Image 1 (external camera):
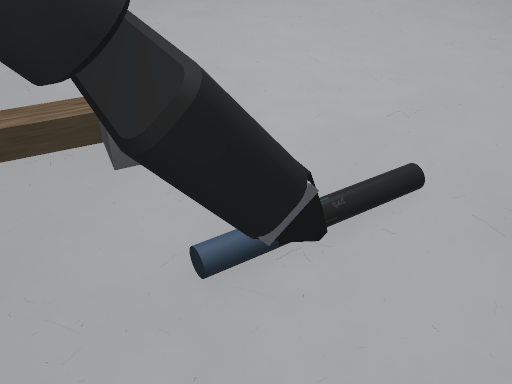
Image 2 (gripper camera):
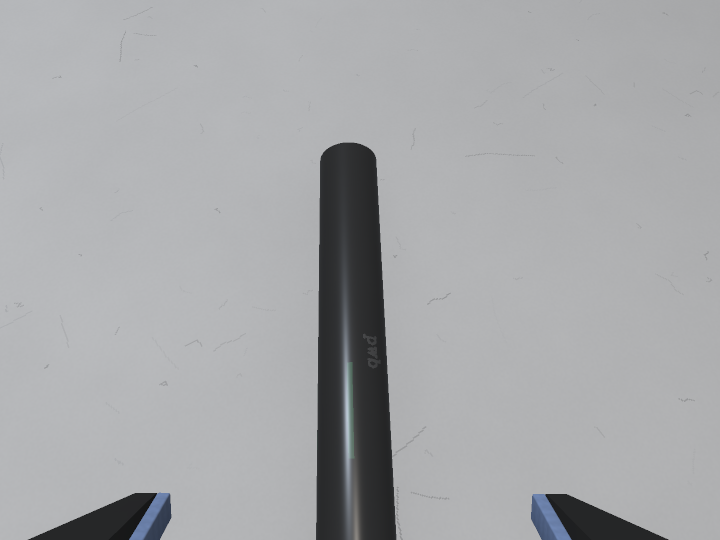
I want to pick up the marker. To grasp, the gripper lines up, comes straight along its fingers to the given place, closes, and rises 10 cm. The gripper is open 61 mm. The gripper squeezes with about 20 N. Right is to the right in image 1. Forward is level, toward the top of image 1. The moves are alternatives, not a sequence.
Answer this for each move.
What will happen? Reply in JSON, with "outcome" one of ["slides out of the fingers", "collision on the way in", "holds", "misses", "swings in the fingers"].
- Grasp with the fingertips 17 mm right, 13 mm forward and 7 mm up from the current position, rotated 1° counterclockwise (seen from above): {"outcome": "misses"}
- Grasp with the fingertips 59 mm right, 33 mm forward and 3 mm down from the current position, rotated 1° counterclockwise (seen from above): {"outcome": "misses"}
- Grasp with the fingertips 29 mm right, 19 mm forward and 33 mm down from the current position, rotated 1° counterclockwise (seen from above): {"outcome": "collision on the way in"}
